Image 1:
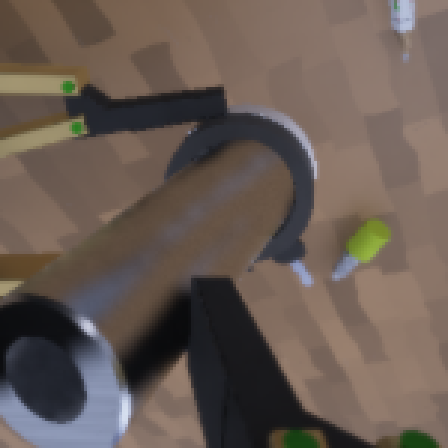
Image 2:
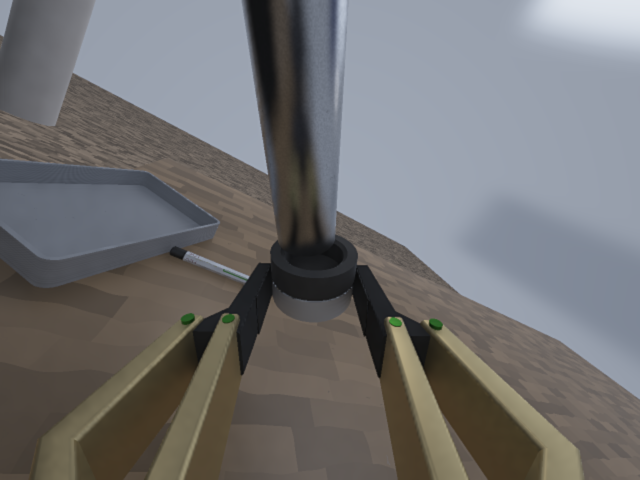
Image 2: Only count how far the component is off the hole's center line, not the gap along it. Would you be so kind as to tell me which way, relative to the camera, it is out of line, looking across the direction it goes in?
Away from the camera
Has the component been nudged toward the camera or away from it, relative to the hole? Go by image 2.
Away from it
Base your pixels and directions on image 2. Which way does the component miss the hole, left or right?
left
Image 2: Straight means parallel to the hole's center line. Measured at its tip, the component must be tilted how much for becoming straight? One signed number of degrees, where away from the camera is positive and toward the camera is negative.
-11°
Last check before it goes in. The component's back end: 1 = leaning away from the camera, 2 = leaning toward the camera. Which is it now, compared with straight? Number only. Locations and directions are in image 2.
2
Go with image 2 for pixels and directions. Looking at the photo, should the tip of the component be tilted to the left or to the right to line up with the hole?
To the left.
